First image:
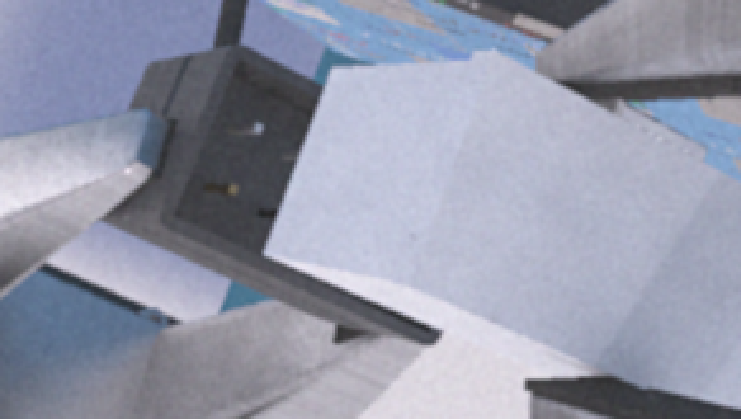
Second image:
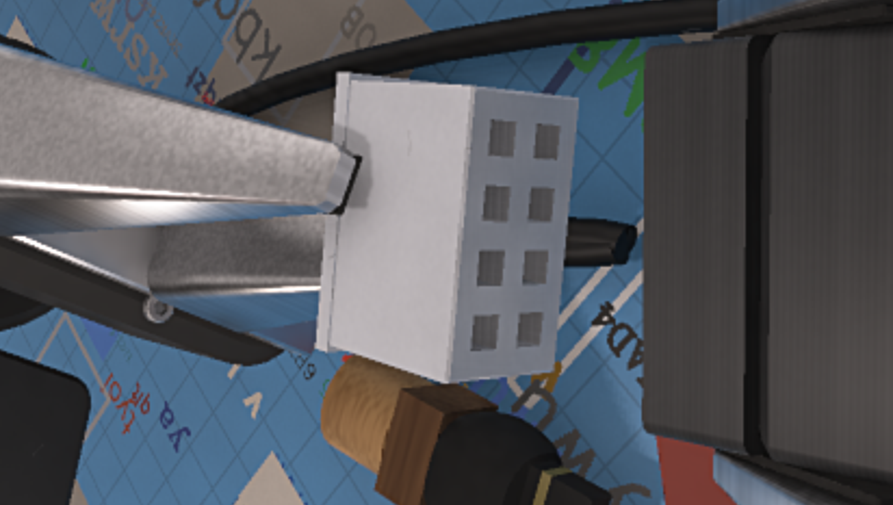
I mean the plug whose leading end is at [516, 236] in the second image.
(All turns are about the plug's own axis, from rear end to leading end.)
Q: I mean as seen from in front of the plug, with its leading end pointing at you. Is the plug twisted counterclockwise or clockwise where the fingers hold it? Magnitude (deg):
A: 21° counterclockwise
